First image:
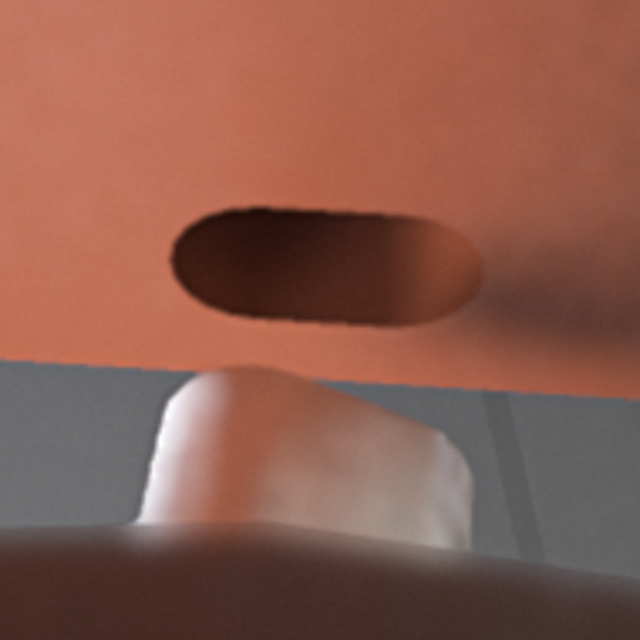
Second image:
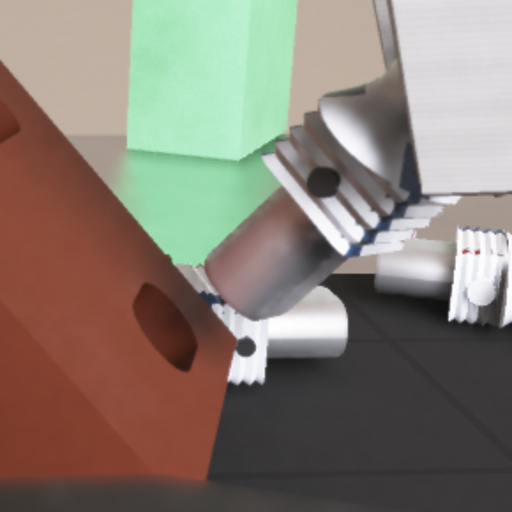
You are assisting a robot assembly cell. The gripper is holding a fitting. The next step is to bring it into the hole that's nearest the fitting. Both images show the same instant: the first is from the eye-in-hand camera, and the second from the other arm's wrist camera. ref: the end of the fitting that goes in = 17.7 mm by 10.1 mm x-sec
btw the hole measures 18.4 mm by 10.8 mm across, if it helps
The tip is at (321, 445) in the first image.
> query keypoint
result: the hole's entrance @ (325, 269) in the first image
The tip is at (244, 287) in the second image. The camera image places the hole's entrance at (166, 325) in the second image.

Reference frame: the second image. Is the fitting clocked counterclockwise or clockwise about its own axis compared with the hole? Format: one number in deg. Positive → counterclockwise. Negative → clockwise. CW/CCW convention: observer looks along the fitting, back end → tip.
-20.5
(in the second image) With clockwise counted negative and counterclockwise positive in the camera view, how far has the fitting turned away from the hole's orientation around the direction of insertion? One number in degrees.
-20.5°
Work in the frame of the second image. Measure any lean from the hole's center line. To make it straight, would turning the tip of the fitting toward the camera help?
Yes
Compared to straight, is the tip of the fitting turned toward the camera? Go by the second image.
No
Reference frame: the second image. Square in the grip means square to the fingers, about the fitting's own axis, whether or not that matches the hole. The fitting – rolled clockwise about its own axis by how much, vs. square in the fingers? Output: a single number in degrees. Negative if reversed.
20.7
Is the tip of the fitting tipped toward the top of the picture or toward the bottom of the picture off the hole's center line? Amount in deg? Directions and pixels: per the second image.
down, 4.4 degrees
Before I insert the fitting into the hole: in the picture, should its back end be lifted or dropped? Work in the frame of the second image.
Dropped
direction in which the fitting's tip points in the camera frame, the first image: [0.15, -0.73, 0.67]
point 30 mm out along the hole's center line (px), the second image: (361, 173)
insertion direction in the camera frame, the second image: [-0.75, 0.59, 0.30]
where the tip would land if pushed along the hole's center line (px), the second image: (178, 339)
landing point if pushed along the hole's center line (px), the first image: (326, 293)
